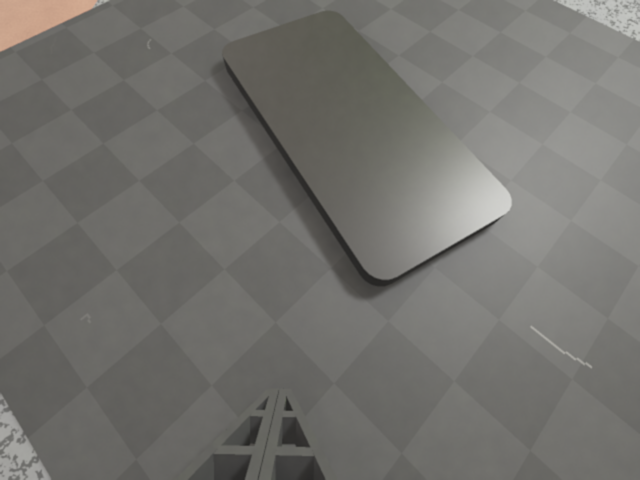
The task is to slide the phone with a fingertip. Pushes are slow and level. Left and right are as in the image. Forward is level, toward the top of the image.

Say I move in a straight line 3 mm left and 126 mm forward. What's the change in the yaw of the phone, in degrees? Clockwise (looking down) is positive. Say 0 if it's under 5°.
14
